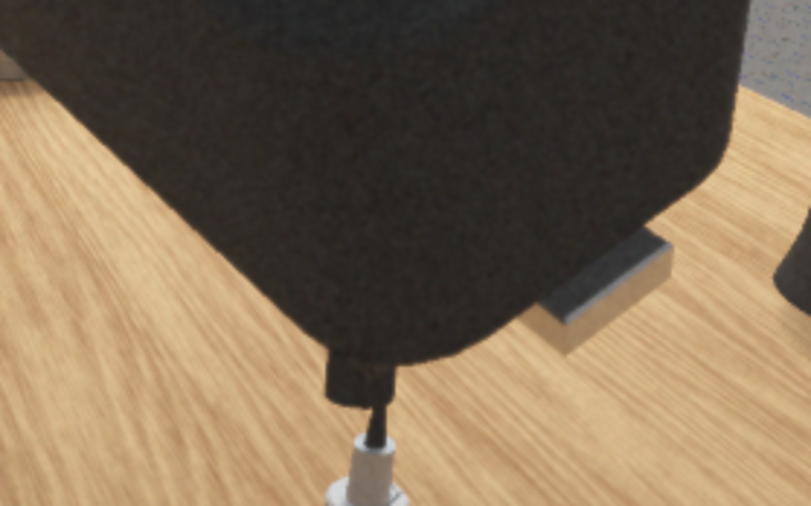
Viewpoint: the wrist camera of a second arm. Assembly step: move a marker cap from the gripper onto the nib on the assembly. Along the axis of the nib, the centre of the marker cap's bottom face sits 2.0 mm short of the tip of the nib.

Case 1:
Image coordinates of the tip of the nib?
(379, 407)
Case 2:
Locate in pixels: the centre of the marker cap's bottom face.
(359, 398)
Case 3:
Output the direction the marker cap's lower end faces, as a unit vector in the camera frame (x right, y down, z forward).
[-0.08, 0.95, 0.29]
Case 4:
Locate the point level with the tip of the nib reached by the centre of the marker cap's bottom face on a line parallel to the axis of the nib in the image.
(357, 409)
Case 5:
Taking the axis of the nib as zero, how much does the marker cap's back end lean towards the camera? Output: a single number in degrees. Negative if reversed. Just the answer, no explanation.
-11
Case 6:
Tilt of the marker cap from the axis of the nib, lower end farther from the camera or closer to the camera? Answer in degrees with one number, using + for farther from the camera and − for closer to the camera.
-11
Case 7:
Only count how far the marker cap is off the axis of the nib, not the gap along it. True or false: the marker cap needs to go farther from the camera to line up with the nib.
True
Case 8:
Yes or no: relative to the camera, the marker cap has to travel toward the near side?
No
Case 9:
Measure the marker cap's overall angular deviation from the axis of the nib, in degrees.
11°
